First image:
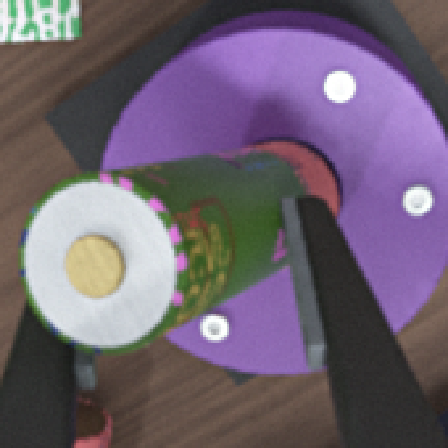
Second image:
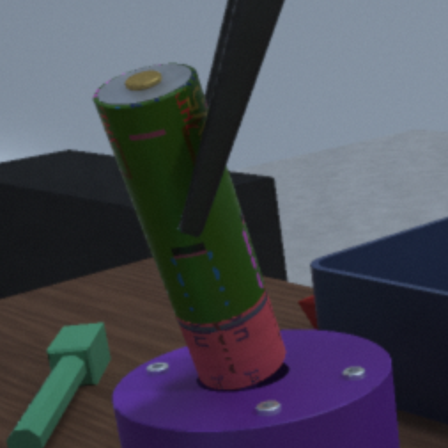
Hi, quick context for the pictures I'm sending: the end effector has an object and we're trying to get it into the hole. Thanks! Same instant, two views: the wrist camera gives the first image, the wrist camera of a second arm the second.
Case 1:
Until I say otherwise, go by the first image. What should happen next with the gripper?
Tilt the object's tail end 15° right and 7° to the far side, pivoting on its leading end. Then slide it straight in.
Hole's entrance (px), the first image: [281, 196]
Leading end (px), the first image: [280, 201]
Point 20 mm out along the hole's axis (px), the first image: [275, 229]
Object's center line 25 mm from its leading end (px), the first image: [232, 219]
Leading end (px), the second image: [242, 362]
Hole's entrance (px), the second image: [243, 374]
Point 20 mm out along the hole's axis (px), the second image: [231, 293]
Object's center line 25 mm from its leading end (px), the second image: [211, 273]
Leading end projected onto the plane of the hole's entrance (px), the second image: [244, 374]
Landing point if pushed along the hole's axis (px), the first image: [281, 197]
